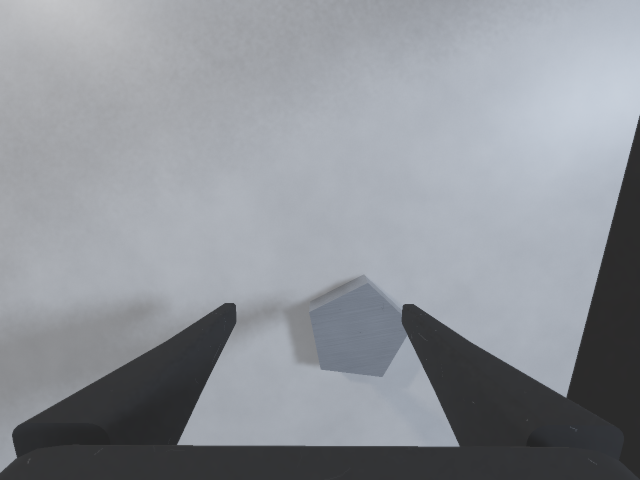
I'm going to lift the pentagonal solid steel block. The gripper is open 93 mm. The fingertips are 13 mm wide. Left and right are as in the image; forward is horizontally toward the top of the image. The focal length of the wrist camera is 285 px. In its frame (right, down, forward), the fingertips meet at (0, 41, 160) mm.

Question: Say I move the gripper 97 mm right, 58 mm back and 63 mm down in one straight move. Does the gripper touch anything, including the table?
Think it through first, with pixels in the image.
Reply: Path of the gripper's tip: (319, 313) to (438, 344)
Height above the table: 70 mm to 7 mm
After 104 mm, a finger hits the pentagonal solid steel block at (355, 333).
Answer: Yes.
